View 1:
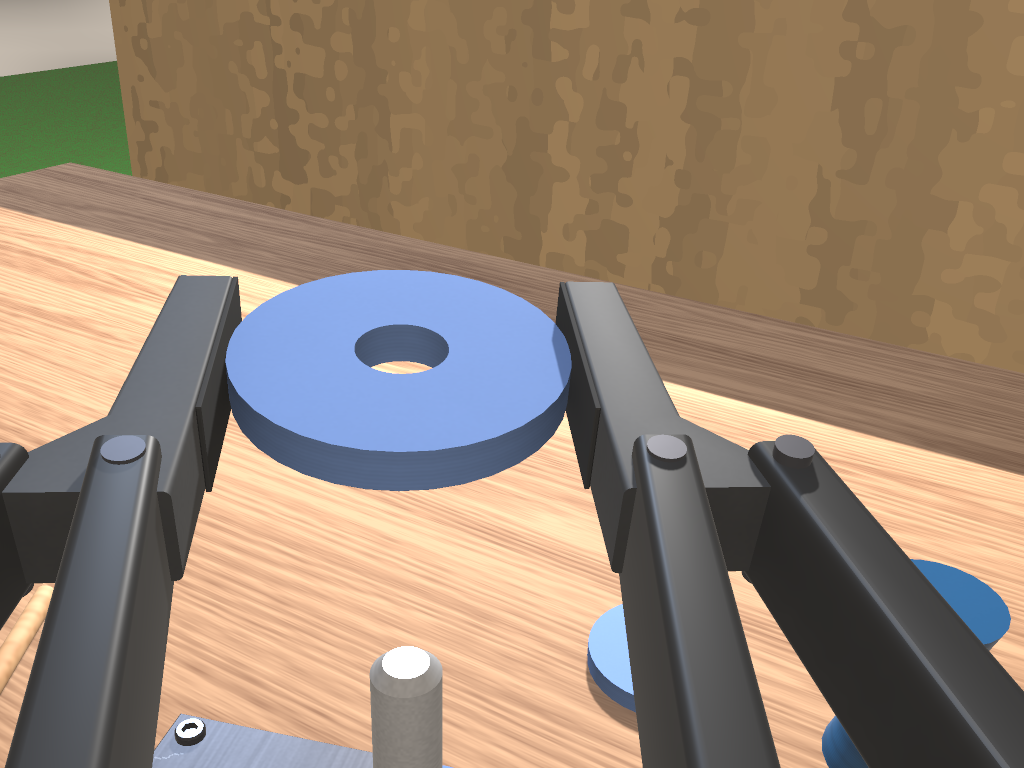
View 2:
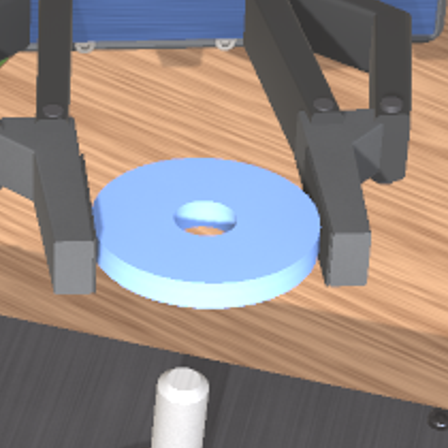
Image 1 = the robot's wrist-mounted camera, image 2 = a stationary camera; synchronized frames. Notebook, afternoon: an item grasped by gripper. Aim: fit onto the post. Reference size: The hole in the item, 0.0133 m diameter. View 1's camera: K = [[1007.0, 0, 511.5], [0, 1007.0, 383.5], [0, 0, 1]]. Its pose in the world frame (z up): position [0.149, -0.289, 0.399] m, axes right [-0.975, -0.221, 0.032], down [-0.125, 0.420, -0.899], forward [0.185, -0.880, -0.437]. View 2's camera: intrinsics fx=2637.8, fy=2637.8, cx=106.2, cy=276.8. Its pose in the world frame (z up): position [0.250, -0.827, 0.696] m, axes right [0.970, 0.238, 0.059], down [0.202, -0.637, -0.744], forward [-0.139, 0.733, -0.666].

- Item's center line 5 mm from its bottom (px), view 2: (205, 223)
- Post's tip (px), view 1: (406, 662)
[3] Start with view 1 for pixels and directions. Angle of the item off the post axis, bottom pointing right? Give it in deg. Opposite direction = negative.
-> -1
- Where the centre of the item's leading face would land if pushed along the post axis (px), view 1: (405, 636)
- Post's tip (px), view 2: (183, 379)
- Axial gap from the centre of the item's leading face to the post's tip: 45.6 mm
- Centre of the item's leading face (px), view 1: (401, 385)
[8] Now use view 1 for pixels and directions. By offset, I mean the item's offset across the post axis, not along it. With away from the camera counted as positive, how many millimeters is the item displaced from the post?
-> 6.3 mm
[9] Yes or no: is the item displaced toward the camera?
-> No
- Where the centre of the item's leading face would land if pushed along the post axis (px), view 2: (186, 399)
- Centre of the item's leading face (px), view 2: (204, 243)
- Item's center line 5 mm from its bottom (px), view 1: (401, 356)
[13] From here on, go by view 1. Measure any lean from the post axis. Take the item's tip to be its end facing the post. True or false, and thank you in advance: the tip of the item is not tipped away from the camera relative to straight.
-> False
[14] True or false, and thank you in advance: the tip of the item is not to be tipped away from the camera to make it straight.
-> True
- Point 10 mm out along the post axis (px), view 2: (187, 346)
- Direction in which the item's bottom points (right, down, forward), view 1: [-0.07, 0.83, 0.55]
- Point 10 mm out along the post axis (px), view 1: (405, 611)
